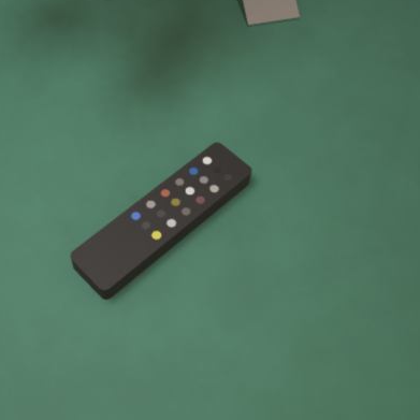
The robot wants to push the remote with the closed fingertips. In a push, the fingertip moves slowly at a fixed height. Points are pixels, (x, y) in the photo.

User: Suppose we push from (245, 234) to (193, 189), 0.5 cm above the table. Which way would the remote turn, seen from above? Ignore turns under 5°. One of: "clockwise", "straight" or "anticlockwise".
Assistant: anticlockwise
